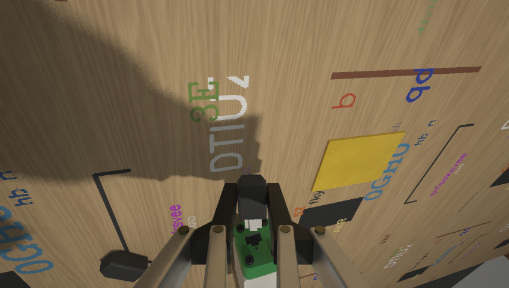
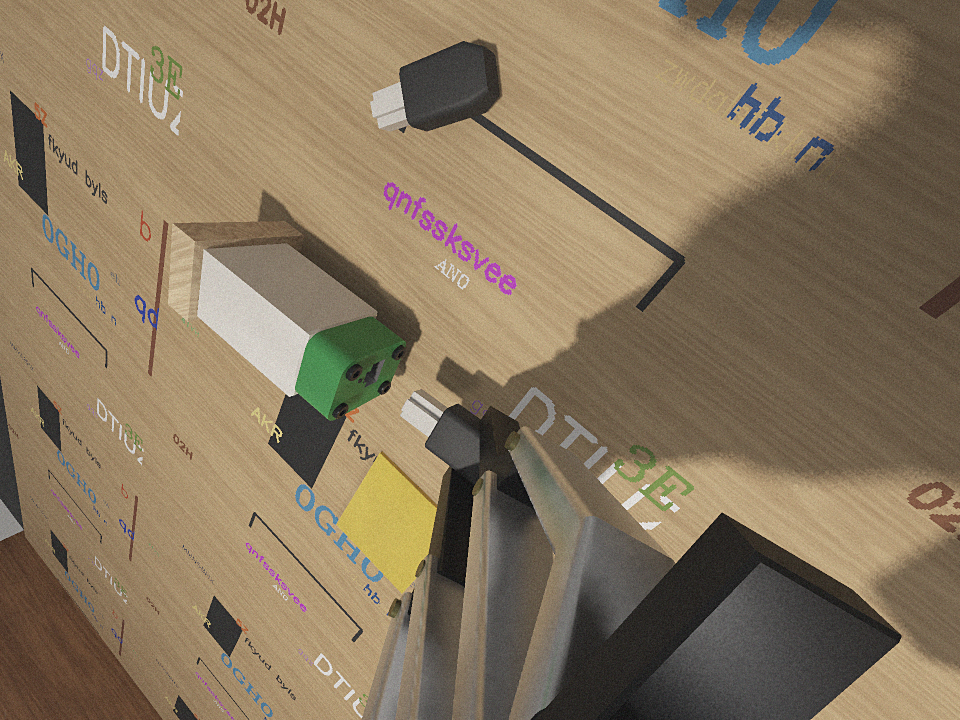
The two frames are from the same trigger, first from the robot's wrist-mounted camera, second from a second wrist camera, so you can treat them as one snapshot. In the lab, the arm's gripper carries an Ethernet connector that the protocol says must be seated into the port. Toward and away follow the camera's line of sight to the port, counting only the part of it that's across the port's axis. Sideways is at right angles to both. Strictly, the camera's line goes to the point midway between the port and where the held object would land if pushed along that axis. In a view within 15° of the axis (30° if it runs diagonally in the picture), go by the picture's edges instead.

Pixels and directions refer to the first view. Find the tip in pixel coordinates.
(253, 224)
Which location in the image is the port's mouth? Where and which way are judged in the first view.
(253, 238)
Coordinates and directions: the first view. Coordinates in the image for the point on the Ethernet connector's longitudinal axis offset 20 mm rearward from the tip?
(252, 206)
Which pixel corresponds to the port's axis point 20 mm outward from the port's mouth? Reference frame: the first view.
(253, 223)
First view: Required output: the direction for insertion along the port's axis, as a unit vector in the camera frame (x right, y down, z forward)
[0.00, 0.78, 0.62]
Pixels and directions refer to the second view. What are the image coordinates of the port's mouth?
(374, 373)
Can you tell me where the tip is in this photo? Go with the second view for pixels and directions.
(410, 401)
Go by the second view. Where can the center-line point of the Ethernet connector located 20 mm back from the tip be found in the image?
(451, 431)
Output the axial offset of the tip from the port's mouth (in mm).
19.2
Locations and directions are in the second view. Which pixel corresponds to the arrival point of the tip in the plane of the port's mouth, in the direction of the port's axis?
(374, 373)
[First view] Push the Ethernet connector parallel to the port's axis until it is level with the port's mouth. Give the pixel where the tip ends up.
(253, 238)
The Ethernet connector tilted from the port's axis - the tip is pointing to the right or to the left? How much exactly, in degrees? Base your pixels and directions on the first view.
2.1 degrees right
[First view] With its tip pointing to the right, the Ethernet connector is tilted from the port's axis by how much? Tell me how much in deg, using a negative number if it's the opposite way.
2.1
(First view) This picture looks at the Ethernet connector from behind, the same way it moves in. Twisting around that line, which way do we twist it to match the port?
Counterclockwise.
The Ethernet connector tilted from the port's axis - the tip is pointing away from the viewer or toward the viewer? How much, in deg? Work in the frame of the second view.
0.0 degrees
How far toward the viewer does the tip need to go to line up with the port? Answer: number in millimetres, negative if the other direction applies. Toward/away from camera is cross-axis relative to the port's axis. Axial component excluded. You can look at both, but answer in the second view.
-0.1
